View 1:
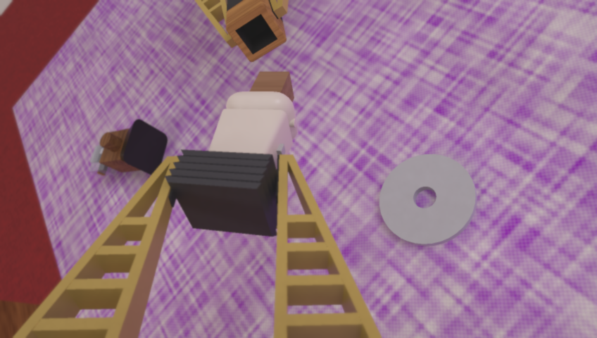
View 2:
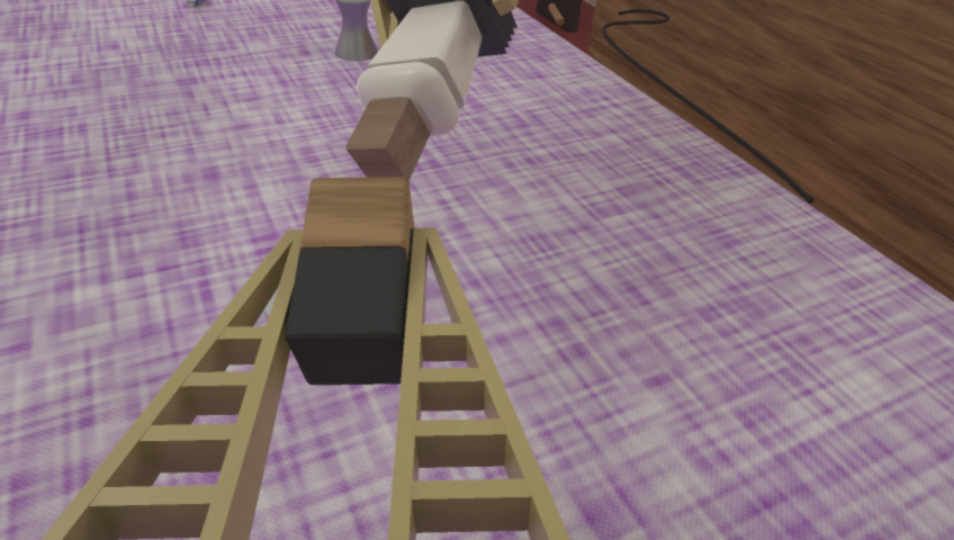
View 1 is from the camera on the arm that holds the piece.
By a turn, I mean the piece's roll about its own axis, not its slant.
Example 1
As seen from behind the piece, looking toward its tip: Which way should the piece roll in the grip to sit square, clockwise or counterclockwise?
Clockwise
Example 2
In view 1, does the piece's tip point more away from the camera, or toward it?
Away
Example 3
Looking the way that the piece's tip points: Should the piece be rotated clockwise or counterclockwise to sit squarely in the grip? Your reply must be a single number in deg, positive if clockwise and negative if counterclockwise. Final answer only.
8.4
